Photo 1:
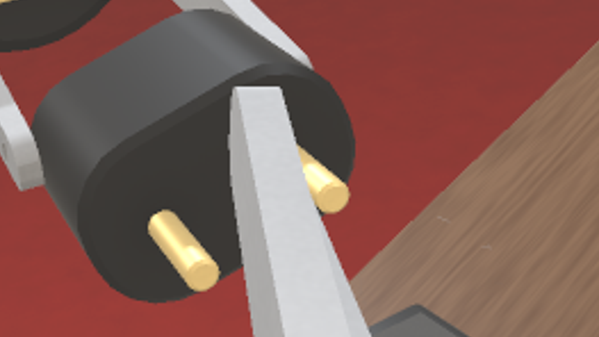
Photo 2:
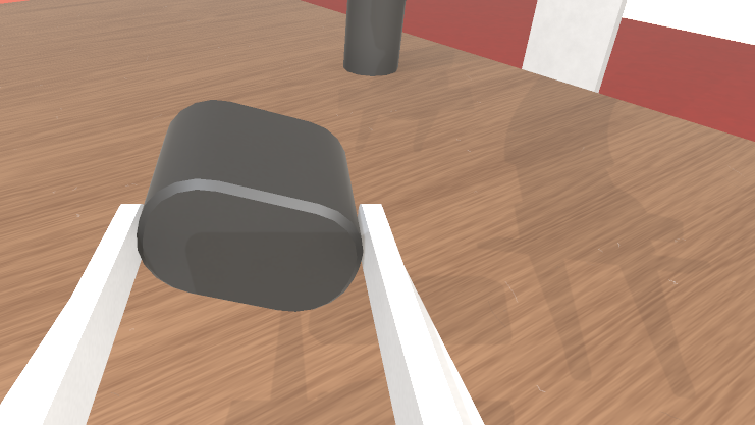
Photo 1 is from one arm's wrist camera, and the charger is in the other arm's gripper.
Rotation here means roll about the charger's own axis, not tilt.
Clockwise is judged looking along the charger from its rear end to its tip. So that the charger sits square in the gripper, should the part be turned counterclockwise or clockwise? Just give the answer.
counterclockwise

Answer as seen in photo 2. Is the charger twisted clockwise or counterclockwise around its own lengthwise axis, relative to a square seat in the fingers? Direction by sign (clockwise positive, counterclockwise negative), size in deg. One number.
15

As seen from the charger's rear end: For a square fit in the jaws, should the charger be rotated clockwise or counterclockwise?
counterclockwise
